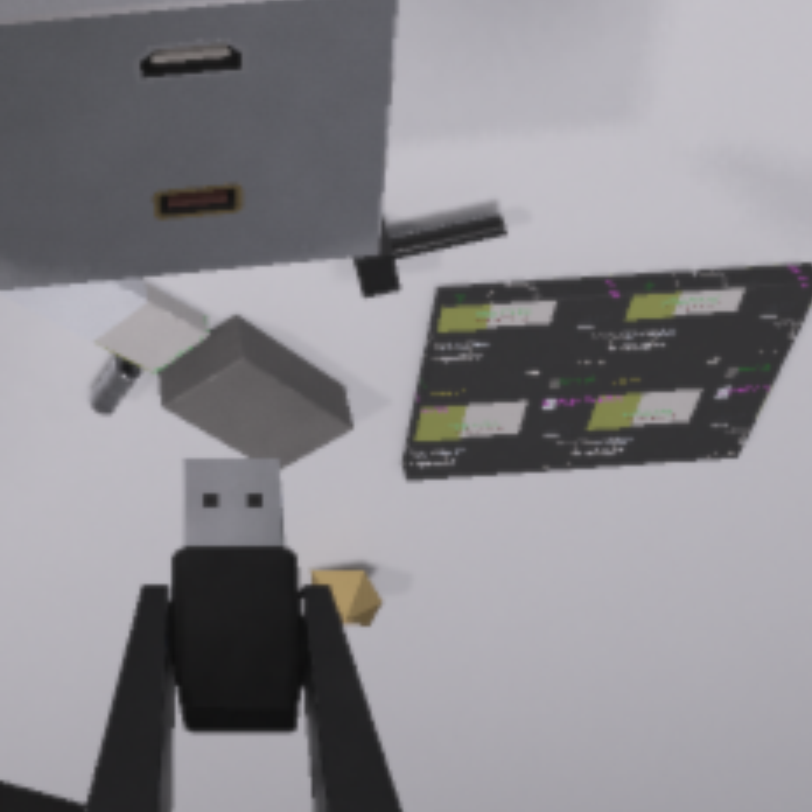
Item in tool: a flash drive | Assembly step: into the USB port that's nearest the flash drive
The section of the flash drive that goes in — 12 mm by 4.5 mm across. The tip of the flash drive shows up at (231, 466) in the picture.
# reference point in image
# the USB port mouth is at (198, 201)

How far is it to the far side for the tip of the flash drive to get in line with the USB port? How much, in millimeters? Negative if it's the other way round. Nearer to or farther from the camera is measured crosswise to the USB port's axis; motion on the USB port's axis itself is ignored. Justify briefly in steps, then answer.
Leading end at (231, 466), USB port at (198, 201)
Gap along the axis ≈ 47.2 mm
Pushed straight in, it lands at (193, 189)
Its miss has a component of 12.8 px to the near side
Scale that way ≈ 4.33 px/mm
Offset = 12.8 / 4.33 = 3.0 mm
Answer: +3.0

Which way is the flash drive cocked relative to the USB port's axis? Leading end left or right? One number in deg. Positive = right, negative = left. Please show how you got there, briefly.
Leading end at (231, 466)
20 mm back along its center line: (237, 631)
If it were straight, that would be at (254, 630)
The difference has a component of 17.5 px left
At about 8.8 px/mm, that's 17.5 / 8.8 = 2.0 mm
Its rear end leans asin(2.0 / 20) = 6° that way, so its leading end points right
Answer: +6
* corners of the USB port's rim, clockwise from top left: (158, 194), (236, 187), (237, 208), (160, 215)
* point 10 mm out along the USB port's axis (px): (205, 251)
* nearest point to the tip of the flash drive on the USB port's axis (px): (237, 478)
